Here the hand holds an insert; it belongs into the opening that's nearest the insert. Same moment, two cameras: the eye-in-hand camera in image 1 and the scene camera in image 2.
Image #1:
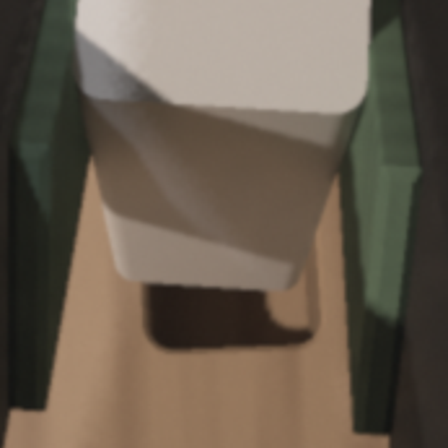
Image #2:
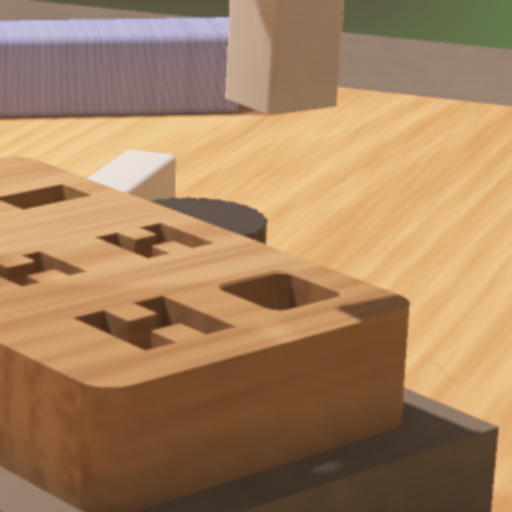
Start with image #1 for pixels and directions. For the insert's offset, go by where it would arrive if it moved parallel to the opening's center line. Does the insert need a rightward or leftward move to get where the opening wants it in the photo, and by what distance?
Rightward, 2.1 mm

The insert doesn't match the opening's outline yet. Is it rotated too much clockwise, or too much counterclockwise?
It's rotated too much clockwise.

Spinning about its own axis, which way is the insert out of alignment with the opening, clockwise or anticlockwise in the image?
It's out clockwise.

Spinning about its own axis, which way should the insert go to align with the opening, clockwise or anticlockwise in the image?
It should go anticlockwise.
